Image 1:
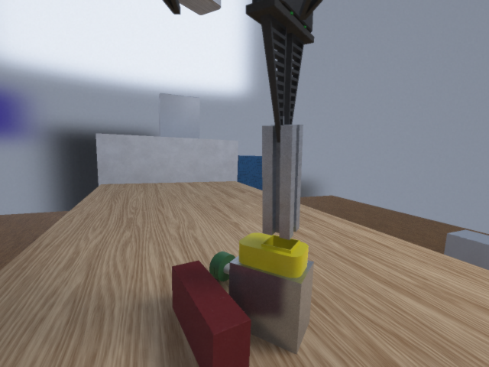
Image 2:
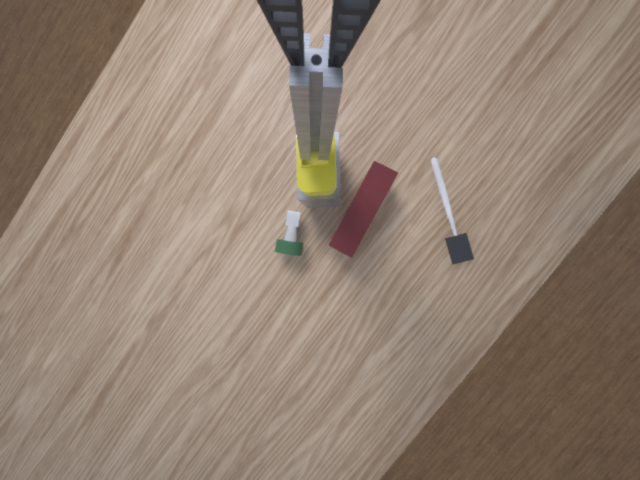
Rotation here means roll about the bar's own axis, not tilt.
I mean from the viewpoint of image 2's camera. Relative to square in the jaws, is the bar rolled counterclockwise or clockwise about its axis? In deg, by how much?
0.0°
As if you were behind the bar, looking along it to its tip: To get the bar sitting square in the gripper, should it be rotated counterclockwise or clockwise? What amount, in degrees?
0.0°
